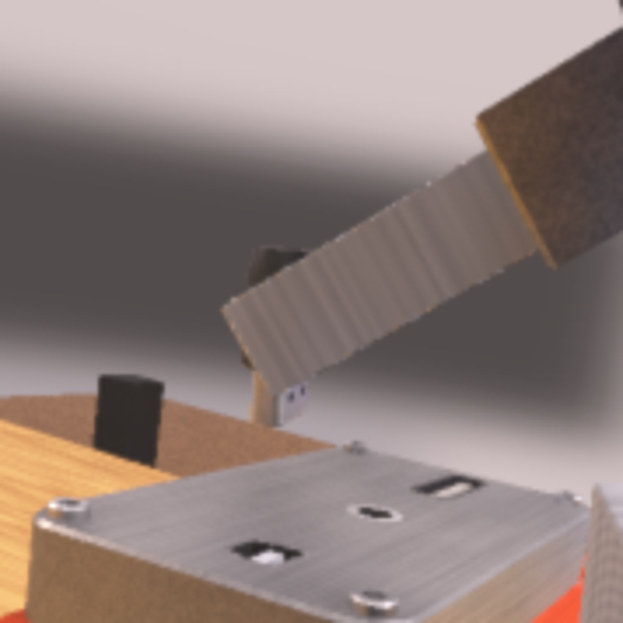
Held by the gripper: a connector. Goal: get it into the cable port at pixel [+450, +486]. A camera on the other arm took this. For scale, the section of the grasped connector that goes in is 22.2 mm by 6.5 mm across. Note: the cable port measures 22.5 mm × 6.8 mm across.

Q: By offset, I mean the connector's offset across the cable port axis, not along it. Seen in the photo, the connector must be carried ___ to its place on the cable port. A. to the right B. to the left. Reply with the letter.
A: A

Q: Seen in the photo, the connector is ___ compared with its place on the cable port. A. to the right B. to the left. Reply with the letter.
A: B

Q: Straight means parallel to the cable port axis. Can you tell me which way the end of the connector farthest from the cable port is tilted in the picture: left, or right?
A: Left

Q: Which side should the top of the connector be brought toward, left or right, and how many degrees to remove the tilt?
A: Right, 4°

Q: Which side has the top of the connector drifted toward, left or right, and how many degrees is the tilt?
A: Left, 4°
